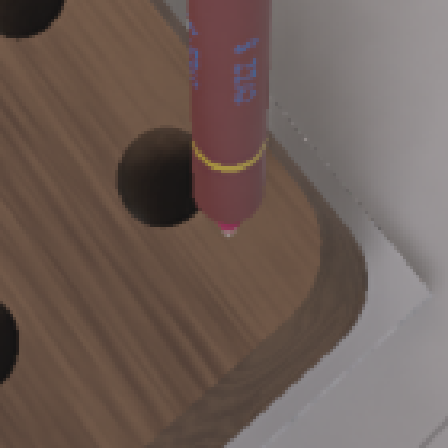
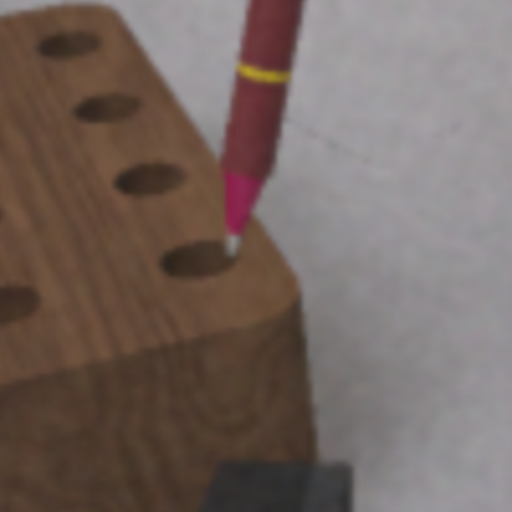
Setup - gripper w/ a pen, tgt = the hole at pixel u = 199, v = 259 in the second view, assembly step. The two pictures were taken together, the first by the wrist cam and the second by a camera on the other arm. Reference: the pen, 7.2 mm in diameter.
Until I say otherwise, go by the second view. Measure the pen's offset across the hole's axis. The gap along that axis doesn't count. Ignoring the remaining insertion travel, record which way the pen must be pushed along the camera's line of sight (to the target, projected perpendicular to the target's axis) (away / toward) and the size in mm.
Away, 9.8 mm

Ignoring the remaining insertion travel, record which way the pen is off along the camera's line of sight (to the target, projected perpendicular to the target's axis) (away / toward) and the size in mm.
Toward, 9.8 mm

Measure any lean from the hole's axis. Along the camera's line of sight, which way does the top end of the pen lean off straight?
Away from the camera

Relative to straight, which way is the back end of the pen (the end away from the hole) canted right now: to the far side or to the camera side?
Far side

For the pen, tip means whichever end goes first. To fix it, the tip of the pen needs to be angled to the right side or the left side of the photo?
It needs to be angled to the right side.

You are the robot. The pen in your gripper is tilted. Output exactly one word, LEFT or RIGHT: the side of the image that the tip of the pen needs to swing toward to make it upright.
RIGHT

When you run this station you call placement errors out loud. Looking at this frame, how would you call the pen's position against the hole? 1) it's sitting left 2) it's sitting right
2

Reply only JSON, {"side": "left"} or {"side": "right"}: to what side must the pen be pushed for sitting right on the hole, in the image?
{"side": "left"}
